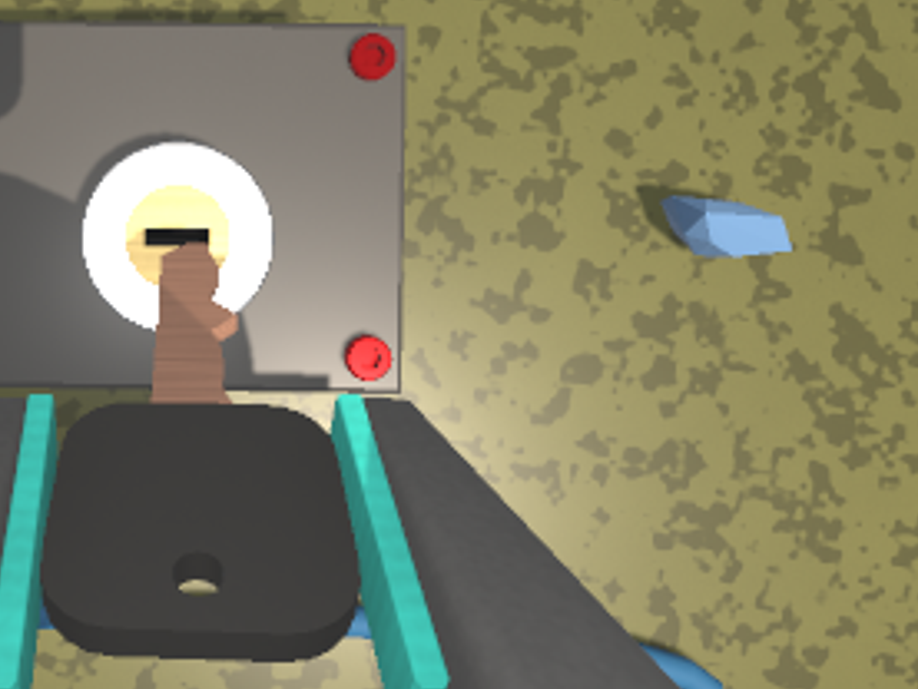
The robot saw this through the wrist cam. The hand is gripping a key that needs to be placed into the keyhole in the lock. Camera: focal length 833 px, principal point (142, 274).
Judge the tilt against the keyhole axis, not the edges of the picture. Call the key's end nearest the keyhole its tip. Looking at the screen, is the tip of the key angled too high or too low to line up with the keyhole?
Too high
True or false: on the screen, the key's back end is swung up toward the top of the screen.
False
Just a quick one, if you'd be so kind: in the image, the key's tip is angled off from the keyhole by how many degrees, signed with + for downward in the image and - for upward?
-32°
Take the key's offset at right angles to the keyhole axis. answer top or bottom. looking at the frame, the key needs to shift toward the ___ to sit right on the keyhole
top
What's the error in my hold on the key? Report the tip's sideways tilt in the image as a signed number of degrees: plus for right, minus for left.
2°
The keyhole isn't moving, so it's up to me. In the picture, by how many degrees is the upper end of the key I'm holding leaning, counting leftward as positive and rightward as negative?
2°
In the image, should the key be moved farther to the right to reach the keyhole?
No
